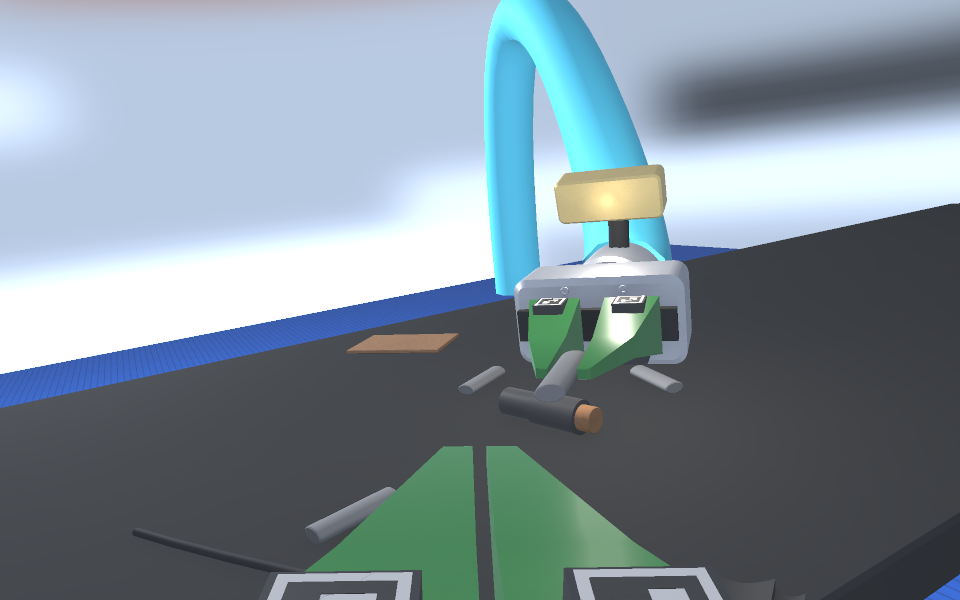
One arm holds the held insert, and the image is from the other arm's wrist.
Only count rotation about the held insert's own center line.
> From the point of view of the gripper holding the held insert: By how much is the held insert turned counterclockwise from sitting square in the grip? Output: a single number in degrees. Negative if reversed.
-8.6
